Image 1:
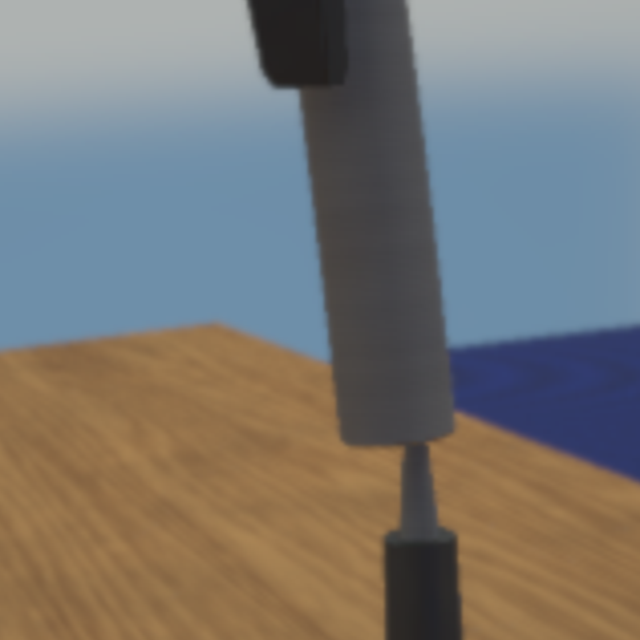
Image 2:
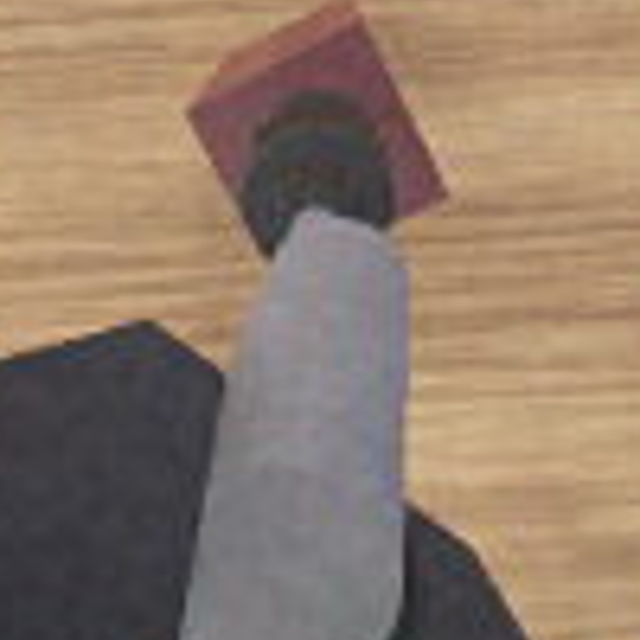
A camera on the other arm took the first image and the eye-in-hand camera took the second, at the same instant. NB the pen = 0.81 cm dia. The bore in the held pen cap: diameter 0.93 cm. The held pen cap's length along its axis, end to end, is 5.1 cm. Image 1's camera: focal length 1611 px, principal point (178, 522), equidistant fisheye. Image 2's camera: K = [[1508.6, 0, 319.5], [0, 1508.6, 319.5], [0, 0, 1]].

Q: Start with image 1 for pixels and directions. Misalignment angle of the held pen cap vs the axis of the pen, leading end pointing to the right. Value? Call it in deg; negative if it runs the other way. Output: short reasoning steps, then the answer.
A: Leading end at (398, 437)
30 mm back along its center line: (362, 119)
If it were straight, that would be at (377, 118)
The difference has a component of 16.1 px to the left
At about 10.85 px/mm, that's 16.1 / 10.85 = 1.5 mm
Its tail end leans asin(1.5 / 30) = 3° that way, so its leading end points to the right
=> 3

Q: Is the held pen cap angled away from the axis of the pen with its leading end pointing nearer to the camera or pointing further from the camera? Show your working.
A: If it were straight, the held pen cap would be seen about 77° from end-on
It's seen about 80° from end-on
Its tail end leans 80 - 77 = 3° further from the camera, so its leading end points nearer to the camera
=> nearer

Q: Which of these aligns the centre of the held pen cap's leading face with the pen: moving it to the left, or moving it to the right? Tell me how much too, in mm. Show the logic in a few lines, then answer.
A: Leading end at (398, 437), pen at (415, 440)
Gap along the axis ≈ 1.0 mm
Pushed straight on, it lands at (398, 447)
Its miss has a component of 16.9 px to the left
Scale that way ≈ 10.45 px/mm
Offset = 16.9 / 10.45 = 1.6 mm
=> 1.6 mm right

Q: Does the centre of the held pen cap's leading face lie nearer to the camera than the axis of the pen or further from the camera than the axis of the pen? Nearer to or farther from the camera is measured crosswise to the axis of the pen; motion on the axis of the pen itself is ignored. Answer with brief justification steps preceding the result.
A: Image 1: leading end at (398, 437), pen at (415, 440)
Image 2: leading end at (338, 288), pen at (316, 255)
Let g be the gap along the axis, d the offset away from image 1's camera, and s the offset to the right in image 1
s ≈ -1.6 mm
In image 1 it looks 0.4 mm out along the axis: 0.98 g + 0.22 d = 0.4
In image 2 it looks 1.8 mm across the axis (right is positive): -0.94 d + 0.33 s = 1.8
Solving: g = 1.0 mm, d = -2.5 mm
=> nearer
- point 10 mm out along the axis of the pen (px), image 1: (409, 337)
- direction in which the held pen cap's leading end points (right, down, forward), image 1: [0.13, 0.97, 0.21]
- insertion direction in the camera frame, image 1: [0.08, 0.96, 0.26]
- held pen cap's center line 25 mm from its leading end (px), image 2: (316, 394)
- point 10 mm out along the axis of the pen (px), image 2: (315, 285)
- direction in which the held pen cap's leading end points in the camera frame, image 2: [0.07, -0.28, 0.96]
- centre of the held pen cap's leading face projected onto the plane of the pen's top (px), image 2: (338, 285)

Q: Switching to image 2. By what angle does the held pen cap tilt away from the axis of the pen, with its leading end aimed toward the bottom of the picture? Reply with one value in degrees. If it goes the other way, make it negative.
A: -2

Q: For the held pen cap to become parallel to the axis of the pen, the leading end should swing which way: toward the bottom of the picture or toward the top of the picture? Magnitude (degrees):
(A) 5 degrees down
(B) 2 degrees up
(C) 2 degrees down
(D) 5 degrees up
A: C
